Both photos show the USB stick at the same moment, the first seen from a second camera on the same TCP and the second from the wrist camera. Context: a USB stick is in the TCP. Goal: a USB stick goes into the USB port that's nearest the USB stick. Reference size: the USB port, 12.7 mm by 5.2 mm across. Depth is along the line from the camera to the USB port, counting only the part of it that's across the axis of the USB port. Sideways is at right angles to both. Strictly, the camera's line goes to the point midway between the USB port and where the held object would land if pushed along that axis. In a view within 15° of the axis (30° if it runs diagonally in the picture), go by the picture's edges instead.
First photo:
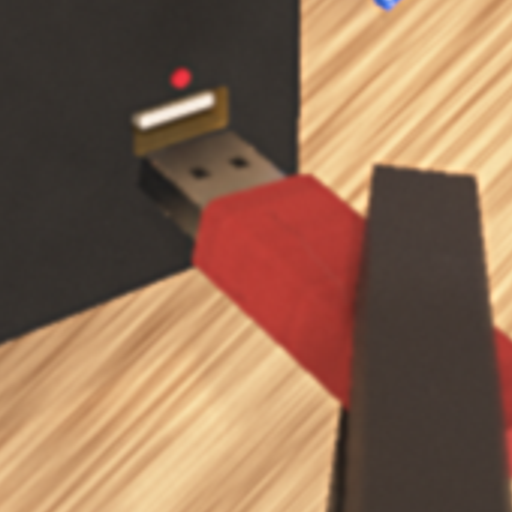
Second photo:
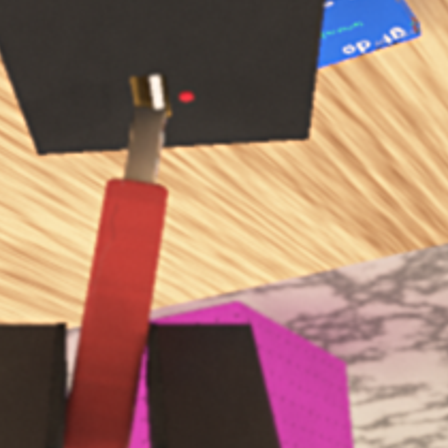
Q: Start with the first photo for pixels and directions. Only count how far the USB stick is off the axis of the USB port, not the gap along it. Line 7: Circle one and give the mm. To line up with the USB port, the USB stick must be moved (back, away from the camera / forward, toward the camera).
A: Back, away from the camera, 3.3 mm
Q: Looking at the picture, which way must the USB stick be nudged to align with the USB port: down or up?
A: Up
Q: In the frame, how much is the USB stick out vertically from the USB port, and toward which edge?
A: 3.3 mm, toward the bottom edge
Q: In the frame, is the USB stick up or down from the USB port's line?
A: It's down from the line in the frame.
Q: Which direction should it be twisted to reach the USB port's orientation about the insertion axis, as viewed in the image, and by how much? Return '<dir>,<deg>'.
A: counterclockwise,7
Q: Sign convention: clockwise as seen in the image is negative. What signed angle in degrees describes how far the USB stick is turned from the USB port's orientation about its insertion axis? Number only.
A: -7
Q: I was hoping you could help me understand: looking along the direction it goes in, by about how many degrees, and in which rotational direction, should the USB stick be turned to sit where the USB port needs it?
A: 7° counterclockwise
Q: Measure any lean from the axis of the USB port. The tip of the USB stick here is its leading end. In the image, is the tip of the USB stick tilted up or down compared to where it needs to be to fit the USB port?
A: up
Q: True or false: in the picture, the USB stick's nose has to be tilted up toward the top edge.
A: False
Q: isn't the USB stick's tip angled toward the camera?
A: yes
